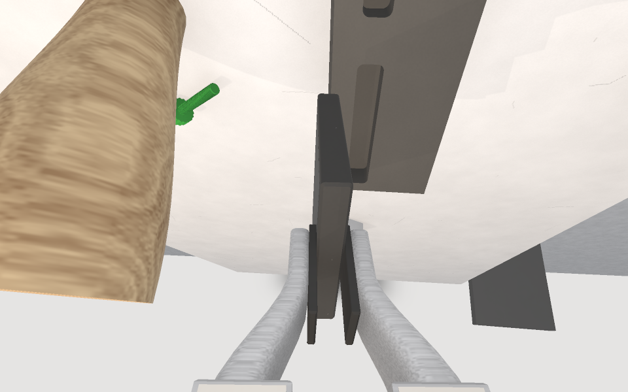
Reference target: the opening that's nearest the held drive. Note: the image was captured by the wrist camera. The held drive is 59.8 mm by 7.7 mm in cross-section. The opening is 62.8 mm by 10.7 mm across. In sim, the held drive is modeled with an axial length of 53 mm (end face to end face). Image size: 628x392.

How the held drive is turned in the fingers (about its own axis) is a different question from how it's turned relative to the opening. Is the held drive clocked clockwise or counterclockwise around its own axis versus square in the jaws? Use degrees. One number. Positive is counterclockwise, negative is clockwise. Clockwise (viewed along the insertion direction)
0

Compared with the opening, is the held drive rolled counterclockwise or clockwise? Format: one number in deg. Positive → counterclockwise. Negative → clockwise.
-2

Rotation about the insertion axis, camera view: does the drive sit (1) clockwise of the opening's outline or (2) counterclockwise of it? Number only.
1

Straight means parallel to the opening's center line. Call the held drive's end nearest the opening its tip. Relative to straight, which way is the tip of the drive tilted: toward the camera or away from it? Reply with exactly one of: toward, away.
away

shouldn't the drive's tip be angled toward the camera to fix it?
yes

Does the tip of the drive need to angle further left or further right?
Further right

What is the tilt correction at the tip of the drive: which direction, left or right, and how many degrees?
Right, 5°

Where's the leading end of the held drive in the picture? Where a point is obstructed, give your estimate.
[323, 162]

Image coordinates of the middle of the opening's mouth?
[363, 132]

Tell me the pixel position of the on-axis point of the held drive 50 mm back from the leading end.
[328, 257]

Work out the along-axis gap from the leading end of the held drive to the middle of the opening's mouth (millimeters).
24.3 mm

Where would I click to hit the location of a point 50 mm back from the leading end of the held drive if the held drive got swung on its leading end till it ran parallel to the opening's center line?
[313, 263]

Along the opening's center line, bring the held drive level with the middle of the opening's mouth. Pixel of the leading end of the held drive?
[327, 131]
